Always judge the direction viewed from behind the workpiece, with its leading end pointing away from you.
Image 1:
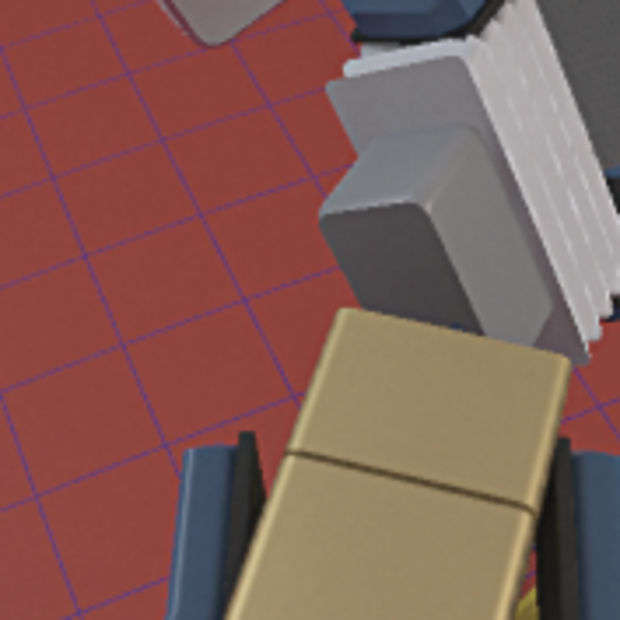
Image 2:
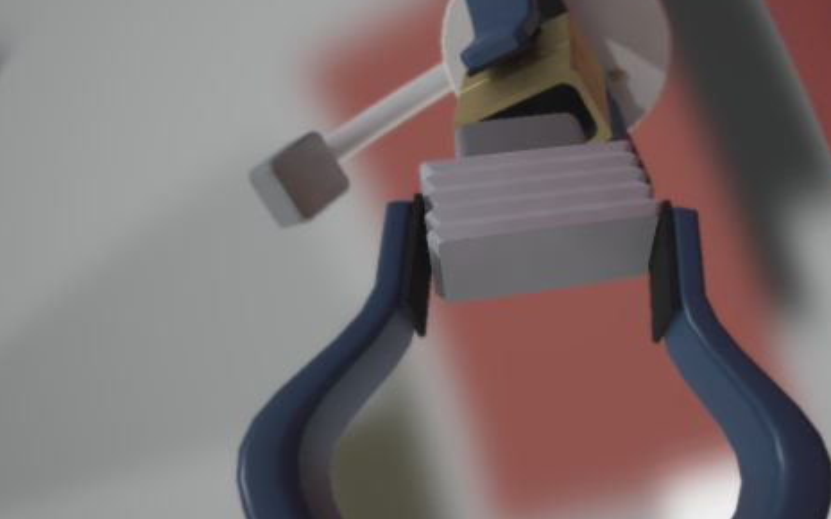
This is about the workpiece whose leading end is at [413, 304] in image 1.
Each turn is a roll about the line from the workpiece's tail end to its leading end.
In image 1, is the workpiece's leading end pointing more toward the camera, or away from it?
toward
